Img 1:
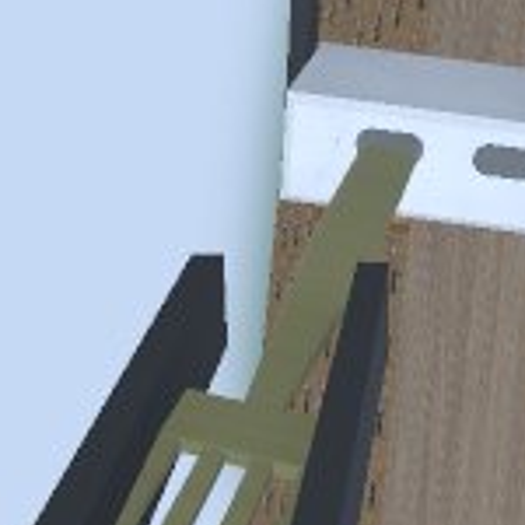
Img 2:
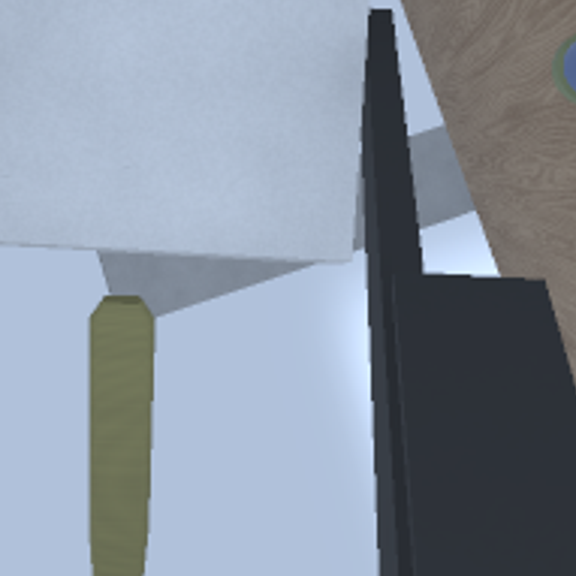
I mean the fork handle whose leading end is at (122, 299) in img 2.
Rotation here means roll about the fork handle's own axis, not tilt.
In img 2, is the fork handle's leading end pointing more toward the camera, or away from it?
Toward
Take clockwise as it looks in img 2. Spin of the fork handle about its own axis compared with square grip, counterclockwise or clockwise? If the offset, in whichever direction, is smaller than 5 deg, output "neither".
Counterclockwise
